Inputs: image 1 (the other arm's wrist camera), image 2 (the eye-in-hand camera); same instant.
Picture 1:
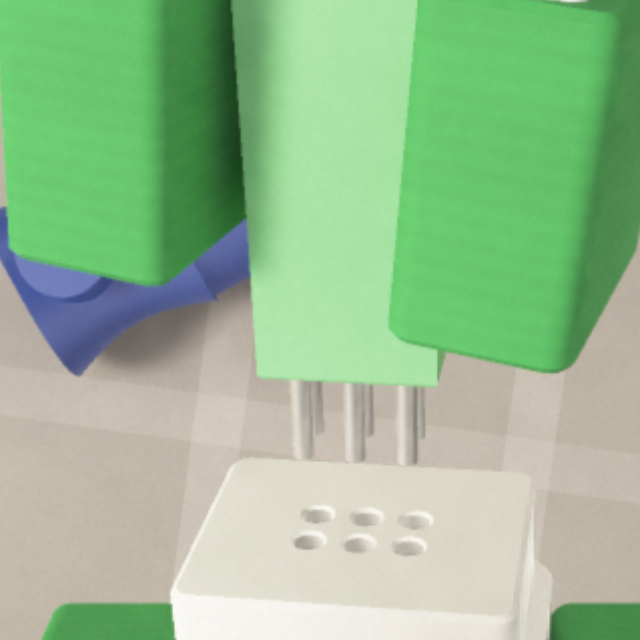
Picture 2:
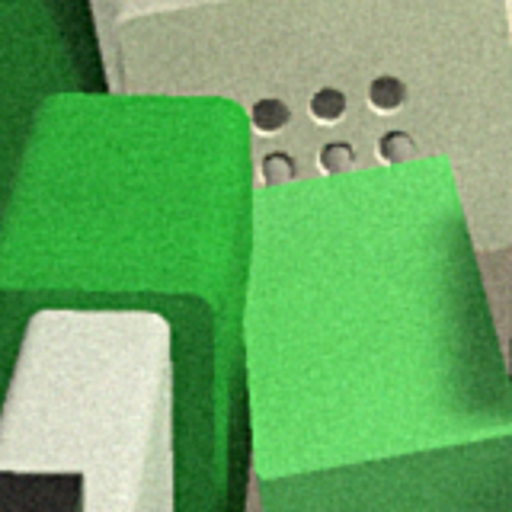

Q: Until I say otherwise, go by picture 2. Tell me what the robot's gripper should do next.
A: It's lined up and straight, so guide it straight in.
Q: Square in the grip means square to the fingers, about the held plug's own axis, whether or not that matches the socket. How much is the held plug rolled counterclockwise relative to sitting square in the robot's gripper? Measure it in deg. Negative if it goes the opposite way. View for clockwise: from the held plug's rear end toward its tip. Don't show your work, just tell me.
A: 10
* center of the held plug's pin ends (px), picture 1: (359, 445)
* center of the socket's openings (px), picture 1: (362, 530)
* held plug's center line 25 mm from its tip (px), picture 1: (348, 70)
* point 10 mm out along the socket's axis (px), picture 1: (357, 401)
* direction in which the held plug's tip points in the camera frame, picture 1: [0.02, 0.84, 0.54]
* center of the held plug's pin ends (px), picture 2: (342, 185)
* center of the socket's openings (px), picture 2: (332, 133)
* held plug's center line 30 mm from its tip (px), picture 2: (394, 476)
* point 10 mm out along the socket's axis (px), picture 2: (346, 208)
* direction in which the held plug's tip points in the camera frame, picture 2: [-0.09, -0.36, 0.93]
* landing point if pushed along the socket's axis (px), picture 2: (334, 137)
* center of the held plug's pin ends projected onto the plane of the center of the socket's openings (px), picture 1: (362, 527)
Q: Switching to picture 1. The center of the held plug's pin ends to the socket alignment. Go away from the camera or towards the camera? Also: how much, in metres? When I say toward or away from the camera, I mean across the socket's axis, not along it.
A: towards, 0.0003 m
